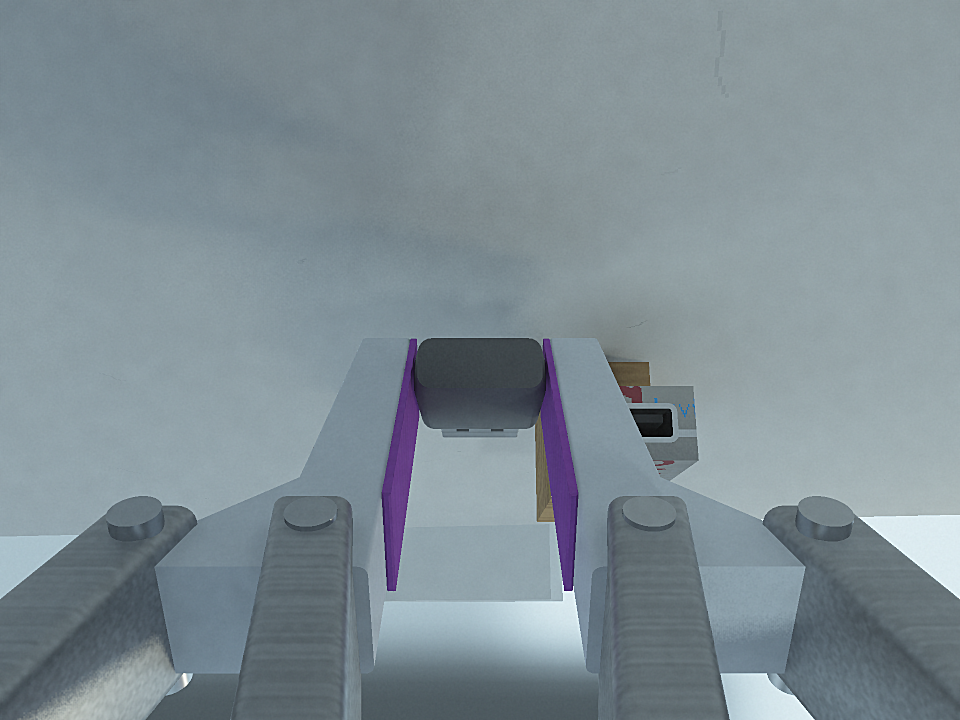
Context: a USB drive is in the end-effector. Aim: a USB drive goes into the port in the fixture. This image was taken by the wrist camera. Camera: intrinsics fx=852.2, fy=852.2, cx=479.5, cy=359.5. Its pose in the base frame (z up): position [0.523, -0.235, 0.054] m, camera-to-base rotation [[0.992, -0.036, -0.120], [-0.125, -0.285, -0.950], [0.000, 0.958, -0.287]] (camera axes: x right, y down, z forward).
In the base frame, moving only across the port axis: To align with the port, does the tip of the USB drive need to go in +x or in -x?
+x

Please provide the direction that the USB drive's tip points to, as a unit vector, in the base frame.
[-0.13, -0.99, 0.00]

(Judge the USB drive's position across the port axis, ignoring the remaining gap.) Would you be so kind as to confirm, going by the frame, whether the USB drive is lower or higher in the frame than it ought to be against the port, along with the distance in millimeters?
Lower, 1.6 mm

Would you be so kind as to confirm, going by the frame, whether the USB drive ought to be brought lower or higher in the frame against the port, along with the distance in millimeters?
Higher, 1.6 mm

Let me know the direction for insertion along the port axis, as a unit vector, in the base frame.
[-0.13, -0.99, 0.00]

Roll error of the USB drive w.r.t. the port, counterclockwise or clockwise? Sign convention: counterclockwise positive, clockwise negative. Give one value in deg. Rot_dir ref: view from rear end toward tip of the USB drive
0

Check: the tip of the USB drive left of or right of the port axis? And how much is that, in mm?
Left, 26.2 mm

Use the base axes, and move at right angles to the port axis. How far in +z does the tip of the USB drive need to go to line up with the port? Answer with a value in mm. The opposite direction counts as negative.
-1.6

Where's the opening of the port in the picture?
(635, 422)

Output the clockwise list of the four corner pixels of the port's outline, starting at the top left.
(598, 408), (671, 408), (673, 436), (599, 436)

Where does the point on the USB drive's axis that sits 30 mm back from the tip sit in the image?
(480, 372)

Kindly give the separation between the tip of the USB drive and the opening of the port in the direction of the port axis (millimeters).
6.0 mm

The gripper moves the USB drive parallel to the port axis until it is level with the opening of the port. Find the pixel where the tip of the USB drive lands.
(479, 431)

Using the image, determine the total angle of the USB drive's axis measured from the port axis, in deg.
0°
